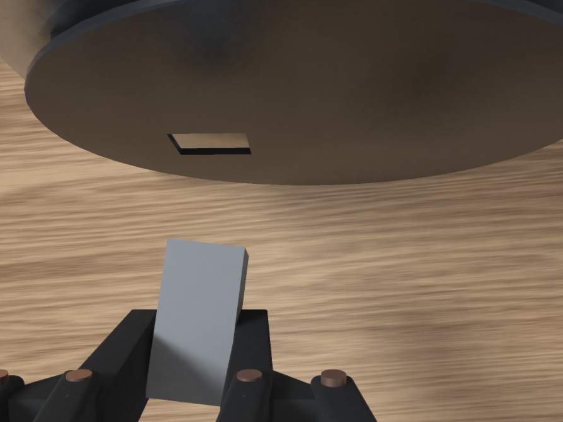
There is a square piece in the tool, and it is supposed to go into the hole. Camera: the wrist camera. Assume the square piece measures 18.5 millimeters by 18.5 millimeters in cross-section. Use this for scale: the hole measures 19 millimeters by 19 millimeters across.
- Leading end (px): [210, 247]
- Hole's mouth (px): [211, 144]
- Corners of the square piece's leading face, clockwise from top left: [167, 238], [244, 247], [248, 256], [179, 248]
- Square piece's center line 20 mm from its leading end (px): [199, 328]
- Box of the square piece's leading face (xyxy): [167, 238, 248, 256]
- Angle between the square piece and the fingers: 70.9°
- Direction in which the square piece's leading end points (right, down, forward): [0.11, -0.98, 0.16]
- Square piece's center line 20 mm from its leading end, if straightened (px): [208, 328]
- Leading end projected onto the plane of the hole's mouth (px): [212, 146]
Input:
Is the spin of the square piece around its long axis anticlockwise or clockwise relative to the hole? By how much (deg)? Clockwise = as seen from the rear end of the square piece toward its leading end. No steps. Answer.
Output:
1.7° clockwise
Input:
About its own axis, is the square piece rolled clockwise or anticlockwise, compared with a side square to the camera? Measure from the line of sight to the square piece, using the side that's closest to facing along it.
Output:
Anticlockwise
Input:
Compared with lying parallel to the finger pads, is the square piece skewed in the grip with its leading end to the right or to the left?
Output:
Right
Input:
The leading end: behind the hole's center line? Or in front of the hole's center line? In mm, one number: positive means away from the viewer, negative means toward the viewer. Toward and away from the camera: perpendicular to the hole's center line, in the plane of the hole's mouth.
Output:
2
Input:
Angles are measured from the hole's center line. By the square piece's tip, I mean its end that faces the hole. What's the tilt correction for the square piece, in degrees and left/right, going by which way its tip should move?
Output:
6.6° left
